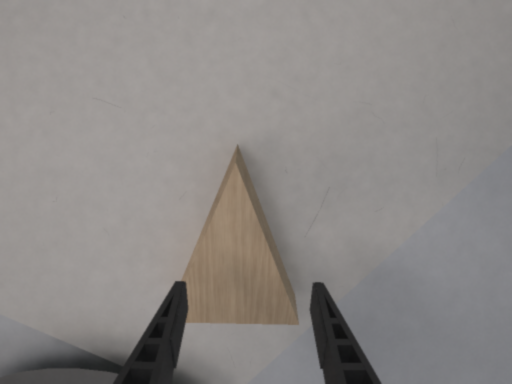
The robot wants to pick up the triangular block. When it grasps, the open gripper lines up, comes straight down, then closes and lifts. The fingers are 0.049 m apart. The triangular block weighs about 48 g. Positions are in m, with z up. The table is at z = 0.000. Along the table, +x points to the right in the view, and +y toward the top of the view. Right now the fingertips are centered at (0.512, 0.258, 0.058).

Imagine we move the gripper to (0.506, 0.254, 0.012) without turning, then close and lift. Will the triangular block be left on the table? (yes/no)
no
